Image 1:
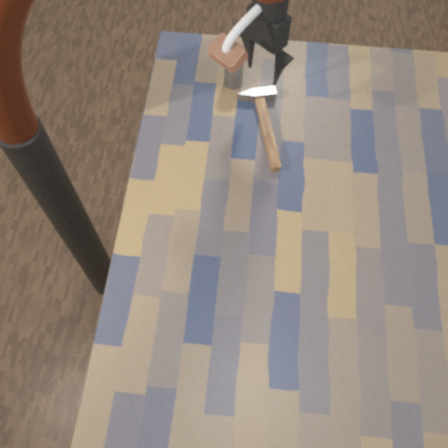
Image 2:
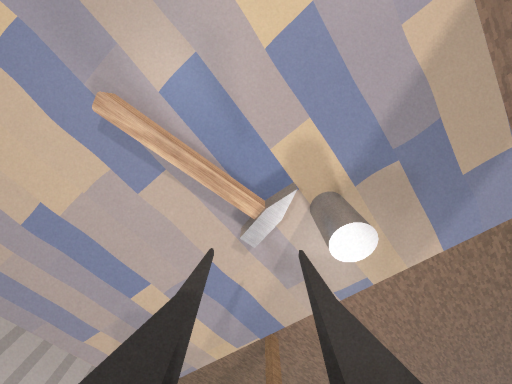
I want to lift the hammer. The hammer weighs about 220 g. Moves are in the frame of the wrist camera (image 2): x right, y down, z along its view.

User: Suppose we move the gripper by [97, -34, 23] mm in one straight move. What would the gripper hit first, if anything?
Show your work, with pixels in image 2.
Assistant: Path of the gripper's tip: [256, 251] to [374, 202]
Height above the table: 77 mm to 42 mm
After 48 mm, a finger hits the solid steel cylinder at [354, 225].
Answer: The solid steel cylinder

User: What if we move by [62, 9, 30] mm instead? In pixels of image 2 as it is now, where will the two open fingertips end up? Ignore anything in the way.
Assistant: [293, 251] and [363, 252]

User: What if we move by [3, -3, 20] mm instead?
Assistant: [222, 239] and [296, 241]

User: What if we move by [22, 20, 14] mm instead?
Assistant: [245, 271] and [322, 273]

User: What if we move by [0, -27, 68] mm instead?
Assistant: [228, 205] and [284, 206]

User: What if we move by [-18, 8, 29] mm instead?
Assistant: [200, 250] and [269, 251]

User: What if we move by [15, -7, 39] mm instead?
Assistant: [239, 230] and [305, 231]

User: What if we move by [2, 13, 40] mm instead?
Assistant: [225, 252] and [291, 253]

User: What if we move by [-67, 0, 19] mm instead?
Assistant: [136, 243] and [210, 245]
